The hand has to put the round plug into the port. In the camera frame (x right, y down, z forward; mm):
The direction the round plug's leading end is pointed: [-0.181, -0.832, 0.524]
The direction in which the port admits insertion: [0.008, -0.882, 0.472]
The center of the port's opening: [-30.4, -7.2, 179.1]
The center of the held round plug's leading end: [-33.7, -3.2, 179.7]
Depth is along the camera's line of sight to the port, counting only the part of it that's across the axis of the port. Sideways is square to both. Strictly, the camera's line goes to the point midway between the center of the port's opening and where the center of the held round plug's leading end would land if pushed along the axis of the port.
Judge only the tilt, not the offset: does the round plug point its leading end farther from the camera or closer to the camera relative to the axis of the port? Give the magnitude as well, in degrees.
farther, 6°
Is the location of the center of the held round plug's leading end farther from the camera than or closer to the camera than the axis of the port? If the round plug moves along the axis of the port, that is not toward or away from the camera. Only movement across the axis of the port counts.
farther
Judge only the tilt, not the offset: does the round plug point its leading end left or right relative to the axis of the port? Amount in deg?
left, 10°
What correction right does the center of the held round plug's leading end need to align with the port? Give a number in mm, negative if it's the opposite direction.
3
